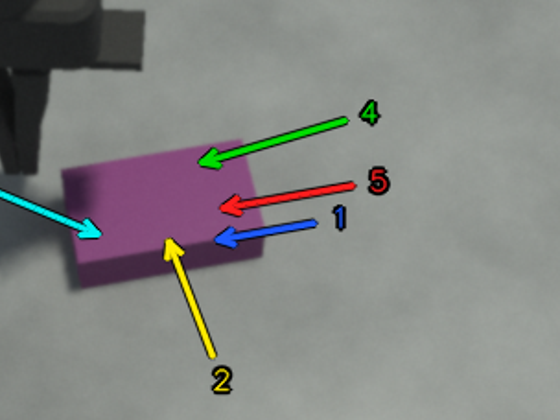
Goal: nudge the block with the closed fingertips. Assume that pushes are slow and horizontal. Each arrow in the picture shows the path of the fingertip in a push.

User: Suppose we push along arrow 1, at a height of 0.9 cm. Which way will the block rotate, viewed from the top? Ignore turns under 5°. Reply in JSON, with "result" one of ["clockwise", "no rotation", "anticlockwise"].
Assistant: {"result": "clockwise"}
